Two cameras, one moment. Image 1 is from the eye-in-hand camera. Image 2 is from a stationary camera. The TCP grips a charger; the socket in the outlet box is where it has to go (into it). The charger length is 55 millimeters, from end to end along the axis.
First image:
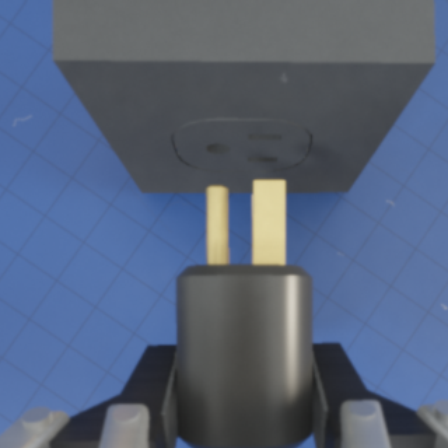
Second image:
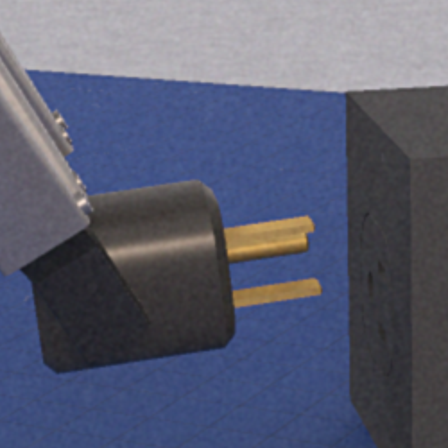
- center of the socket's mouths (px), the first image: [242, 148]
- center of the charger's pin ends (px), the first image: [244, 187]
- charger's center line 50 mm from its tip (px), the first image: [245, 412]
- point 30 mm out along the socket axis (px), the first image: [244, 273]
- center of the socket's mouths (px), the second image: [376, 294]
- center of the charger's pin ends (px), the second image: [311, 248]
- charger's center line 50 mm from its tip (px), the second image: [59, 286]
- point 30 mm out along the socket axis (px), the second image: [226, 304]
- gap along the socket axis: 12.8 mm
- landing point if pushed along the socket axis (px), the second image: [376, 243]
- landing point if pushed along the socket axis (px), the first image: [243, 129]
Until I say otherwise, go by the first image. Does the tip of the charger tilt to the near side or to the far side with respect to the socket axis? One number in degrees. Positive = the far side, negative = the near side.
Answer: -5
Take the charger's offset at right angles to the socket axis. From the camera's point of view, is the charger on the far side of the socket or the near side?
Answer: The near side
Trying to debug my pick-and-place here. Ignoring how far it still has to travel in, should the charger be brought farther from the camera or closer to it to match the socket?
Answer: Farther
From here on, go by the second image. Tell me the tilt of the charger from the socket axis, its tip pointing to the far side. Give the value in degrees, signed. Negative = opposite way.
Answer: -2
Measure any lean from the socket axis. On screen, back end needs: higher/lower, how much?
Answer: Higher, 5°
